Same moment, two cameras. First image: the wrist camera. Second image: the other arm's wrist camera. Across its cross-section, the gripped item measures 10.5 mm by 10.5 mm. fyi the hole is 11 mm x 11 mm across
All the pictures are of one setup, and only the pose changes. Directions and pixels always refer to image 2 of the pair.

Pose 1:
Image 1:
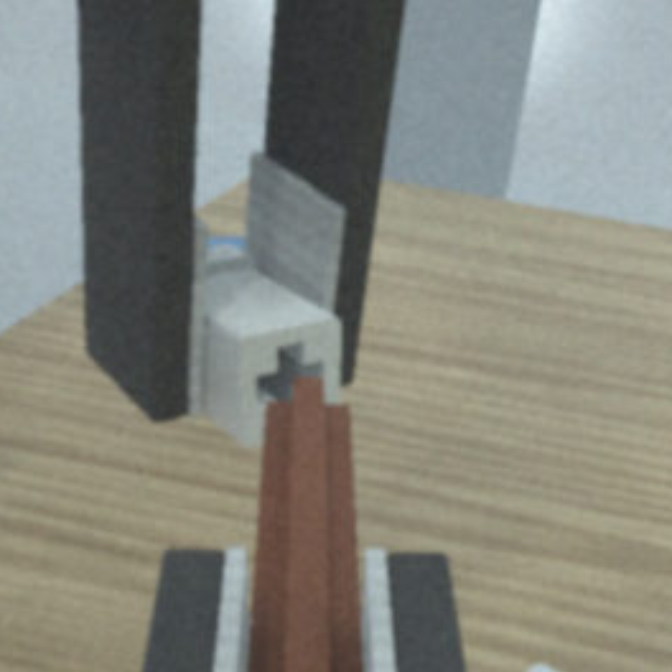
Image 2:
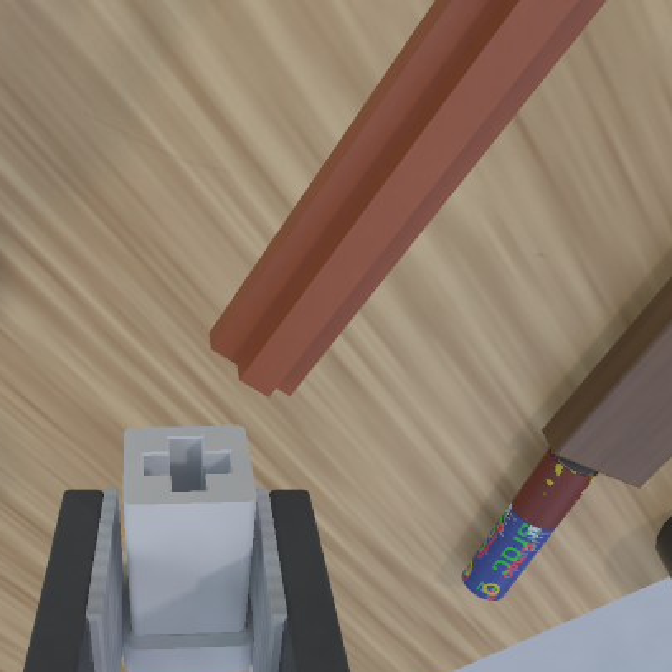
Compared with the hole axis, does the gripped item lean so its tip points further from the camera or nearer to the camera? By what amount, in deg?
5° nearer
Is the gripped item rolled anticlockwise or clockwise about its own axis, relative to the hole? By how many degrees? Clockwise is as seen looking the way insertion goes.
2° clockwise
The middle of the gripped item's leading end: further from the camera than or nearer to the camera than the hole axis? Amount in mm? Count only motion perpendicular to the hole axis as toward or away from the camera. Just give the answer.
2 mm nearer
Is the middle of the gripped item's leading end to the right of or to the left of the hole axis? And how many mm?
7 mm right
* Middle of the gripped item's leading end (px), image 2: (249, 364)
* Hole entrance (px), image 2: (187, 462)
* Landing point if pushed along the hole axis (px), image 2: (242, 473)

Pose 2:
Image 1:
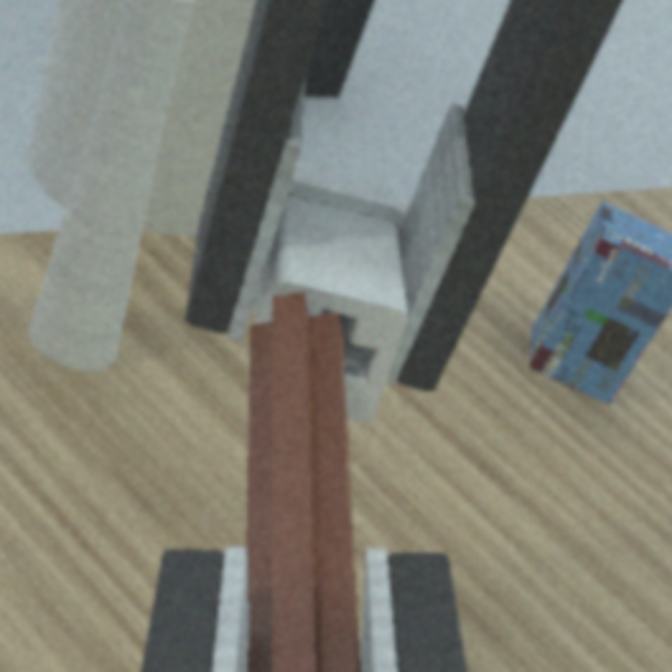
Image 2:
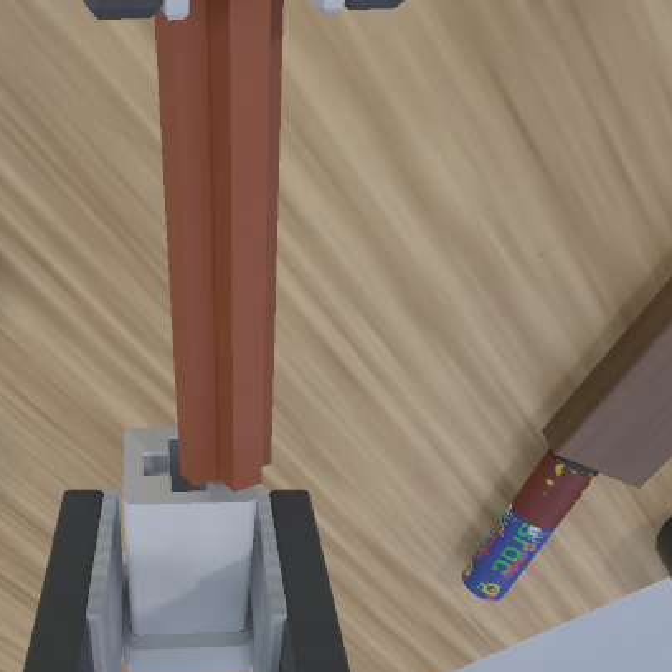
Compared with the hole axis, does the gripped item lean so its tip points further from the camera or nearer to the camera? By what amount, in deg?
7° nearer
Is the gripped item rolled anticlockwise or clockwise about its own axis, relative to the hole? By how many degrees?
24° anticlockwise
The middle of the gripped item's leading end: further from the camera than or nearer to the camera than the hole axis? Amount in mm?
2 mm nearer
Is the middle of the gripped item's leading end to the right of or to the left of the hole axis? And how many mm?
5 mm right
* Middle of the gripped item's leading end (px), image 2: (225, 468)
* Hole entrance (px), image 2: (187, 462)
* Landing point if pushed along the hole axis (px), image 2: (225, 474)
